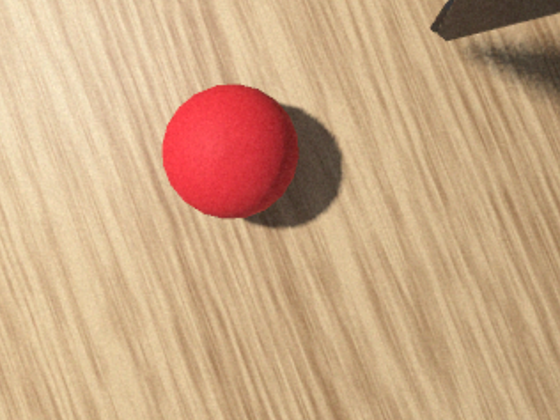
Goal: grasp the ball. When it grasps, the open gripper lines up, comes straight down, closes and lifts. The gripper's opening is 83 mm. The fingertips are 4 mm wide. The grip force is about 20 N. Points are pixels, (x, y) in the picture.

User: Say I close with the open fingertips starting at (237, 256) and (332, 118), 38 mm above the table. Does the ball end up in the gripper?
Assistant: No
